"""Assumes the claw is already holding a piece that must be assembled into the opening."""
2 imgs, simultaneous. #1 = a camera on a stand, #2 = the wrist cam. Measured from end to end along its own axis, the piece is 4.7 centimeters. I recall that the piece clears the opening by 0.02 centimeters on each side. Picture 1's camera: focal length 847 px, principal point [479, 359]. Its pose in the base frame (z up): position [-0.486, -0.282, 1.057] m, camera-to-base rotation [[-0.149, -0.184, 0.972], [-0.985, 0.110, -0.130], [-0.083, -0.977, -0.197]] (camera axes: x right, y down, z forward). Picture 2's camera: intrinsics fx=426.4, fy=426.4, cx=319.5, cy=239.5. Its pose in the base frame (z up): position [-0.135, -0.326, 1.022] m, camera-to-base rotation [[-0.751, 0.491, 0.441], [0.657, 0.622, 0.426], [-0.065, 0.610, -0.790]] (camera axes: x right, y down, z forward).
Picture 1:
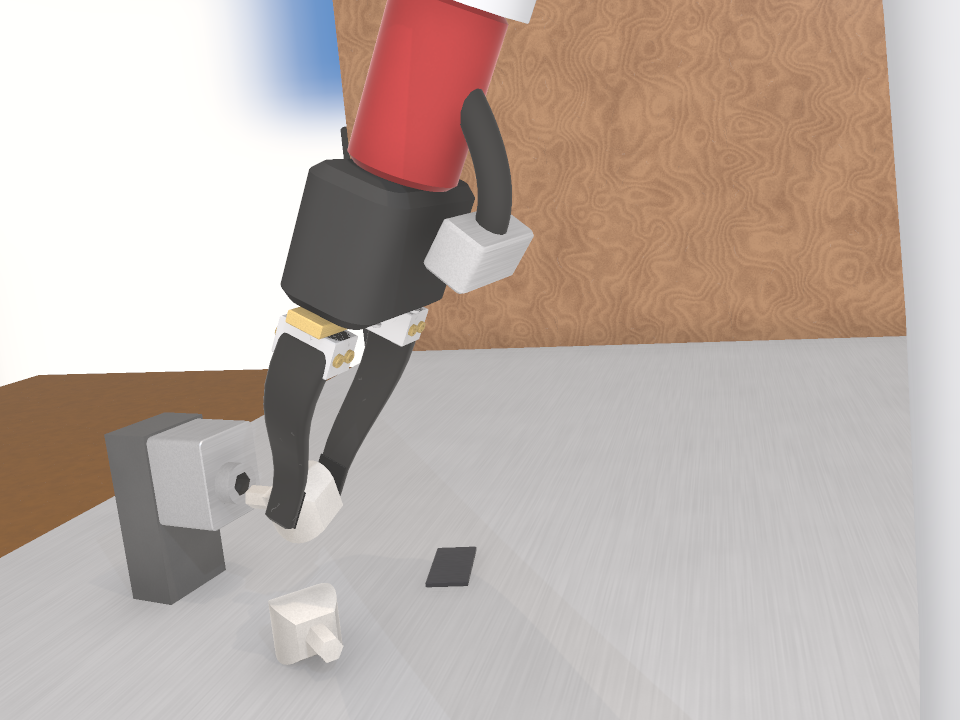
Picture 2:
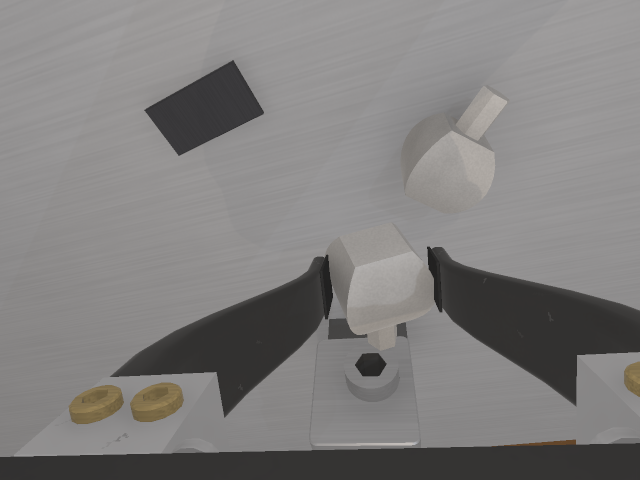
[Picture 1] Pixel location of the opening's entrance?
[242, 483]
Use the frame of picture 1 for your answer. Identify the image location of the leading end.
[251, 496]
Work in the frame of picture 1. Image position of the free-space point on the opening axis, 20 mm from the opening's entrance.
[273, 486]
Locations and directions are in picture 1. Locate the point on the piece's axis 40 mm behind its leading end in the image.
[317, 502]
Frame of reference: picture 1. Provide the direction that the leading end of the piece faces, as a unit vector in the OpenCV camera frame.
[-0.91, -0.01, 0.42]
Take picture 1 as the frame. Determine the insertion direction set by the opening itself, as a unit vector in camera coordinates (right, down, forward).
[-0.91, -0.01, 0.42]
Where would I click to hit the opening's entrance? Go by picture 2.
[370, 364]
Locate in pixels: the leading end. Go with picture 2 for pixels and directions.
[382, 339]
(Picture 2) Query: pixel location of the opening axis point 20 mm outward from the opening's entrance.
[366, 330]
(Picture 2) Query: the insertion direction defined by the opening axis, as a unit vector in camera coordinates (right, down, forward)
[0.15, 0.79, 0.60]
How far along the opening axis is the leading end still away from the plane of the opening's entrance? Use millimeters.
10.0 mm
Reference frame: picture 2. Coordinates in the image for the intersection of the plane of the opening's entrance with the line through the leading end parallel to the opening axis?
[384, 355]
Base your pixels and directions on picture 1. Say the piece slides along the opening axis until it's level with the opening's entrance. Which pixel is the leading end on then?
[236, 495]
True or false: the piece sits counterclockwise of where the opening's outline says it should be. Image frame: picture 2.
True.
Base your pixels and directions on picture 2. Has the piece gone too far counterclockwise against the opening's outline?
Yes
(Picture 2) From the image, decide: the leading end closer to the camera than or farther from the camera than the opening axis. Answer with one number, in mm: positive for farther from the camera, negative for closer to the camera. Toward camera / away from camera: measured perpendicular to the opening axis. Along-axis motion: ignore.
3.8
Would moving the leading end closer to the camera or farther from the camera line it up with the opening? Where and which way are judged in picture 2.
closer
